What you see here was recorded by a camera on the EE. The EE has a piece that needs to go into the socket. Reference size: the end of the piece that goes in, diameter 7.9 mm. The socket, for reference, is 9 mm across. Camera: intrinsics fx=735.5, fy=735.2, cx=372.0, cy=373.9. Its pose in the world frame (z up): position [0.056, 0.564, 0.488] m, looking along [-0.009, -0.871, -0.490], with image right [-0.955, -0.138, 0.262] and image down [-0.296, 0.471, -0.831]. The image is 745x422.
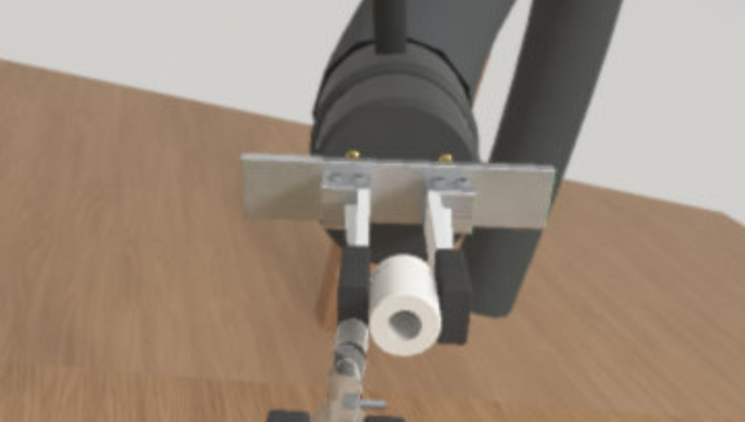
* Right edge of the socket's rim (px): (422, 325)
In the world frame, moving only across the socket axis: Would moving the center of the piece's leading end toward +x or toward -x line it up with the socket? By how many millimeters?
12.7 mm -x
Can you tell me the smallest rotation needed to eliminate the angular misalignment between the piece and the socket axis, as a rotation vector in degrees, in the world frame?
[0, 0, 2]
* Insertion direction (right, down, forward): [0.01, -0.54, 0.84]
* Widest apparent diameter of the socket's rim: 35 px
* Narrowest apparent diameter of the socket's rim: 30 px
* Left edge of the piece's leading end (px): (337, 331)
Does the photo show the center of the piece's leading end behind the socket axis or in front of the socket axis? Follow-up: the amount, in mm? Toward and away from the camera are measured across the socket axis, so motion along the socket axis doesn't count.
0.8 mm in front
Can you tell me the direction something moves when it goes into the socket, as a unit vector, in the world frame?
[0.15, -0.99, 0.04]
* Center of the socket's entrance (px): (404, 325)
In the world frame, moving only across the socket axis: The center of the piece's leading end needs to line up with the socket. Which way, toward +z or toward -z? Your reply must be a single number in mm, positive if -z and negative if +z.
-2.7
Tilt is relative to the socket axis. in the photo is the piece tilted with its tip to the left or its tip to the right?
right
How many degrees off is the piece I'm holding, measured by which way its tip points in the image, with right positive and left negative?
2°
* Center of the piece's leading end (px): (352, 331)
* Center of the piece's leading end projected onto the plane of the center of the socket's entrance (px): (353, 322)
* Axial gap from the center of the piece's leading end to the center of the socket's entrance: 4.6 mm
